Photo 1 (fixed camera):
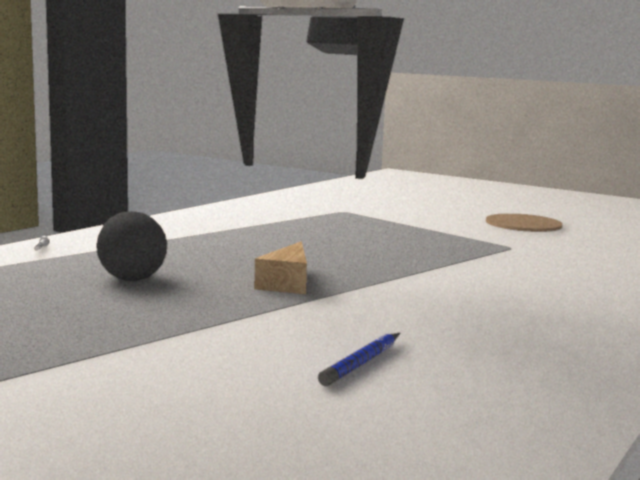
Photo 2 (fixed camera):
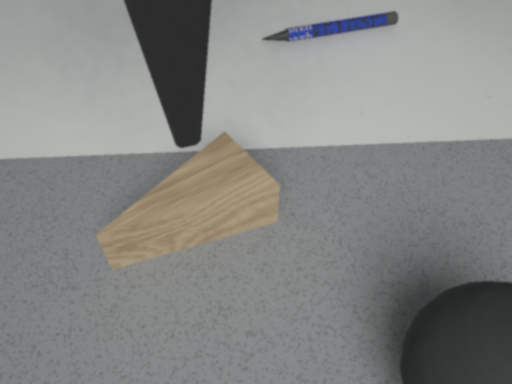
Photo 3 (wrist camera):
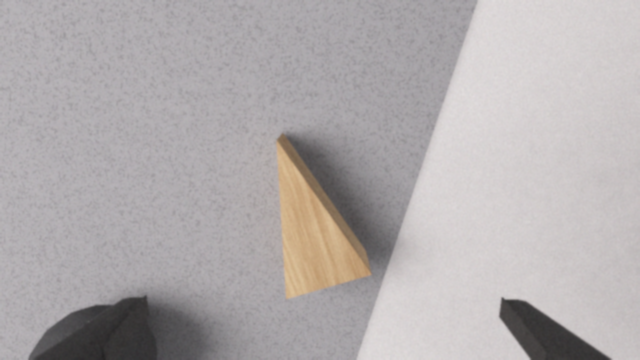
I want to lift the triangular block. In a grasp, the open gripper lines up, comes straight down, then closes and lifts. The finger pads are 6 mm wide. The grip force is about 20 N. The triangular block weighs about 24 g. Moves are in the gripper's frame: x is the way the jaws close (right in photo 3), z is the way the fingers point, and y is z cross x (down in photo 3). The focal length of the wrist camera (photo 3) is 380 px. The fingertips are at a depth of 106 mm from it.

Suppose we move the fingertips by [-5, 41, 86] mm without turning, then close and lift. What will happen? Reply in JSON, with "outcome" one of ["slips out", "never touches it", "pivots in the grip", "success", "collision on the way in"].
{"outcome": "slips out"}

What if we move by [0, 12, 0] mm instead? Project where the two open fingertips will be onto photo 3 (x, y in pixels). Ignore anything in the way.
[153, 341] and [494, 343]

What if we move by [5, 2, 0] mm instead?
[167, 311] and [517, 313]

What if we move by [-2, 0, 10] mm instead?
[157, 286] and [478, 287]
